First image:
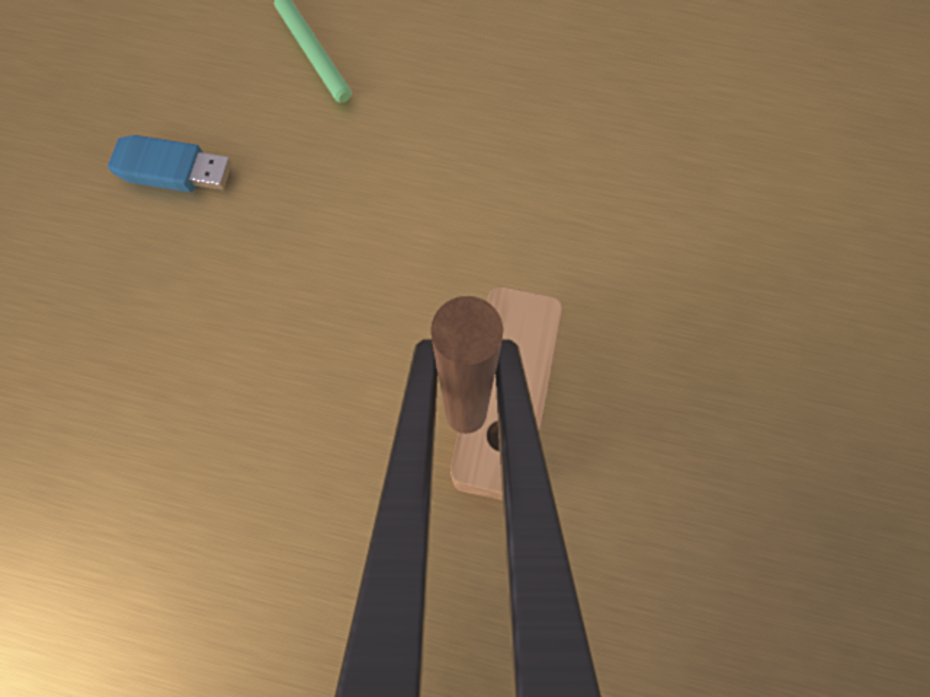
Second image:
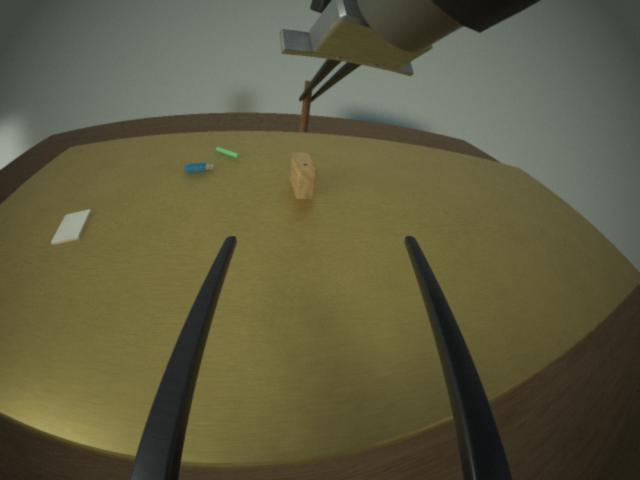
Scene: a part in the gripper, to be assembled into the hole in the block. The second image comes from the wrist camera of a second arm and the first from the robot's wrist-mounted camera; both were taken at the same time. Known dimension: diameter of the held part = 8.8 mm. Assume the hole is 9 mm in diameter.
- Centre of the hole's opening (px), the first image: (502, 435)
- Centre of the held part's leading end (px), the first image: (466, 413)
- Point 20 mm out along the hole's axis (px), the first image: (507, 424)
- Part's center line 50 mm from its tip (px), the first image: (466, 345)
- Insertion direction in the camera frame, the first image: [0.00, 0.28, 0.96]
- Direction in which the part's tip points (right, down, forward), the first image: [0.00, 0.28, 0.96]
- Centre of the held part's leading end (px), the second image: (303, 130)
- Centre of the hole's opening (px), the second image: (307, 164)
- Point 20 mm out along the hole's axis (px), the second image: (309, 149)
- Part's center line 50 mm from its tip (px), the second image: (308, 87)
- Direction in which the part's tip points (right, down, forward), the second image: [-0.13, 0.79, 0.60]
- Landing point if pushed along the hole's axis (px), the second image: (299, 165)
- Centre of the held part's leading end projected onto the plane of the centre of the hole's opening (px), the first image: (465, 440)
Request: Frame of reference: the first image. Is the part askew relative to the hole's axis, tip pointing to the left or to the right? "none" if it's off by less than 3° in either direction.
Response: none
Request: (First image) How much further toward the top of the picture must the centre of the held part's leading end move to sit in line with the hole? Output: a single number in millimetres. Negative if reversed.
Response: 1.4
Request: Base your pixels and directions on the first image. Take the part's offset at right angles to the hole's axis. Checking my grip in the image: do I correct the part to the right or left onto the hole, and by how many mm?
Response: Right, 10.3 mm
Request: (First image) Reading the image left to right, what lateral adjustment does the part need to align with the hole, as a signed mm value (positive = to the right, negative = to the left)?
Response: +10.3 mm
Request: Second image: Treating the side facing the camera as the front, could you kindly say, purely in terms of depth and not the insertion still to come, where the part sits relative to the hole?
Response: In front of it
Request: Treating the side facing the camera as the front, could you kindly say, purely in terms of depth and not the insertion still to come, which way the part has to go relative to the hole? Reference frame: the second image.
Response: Toward the back
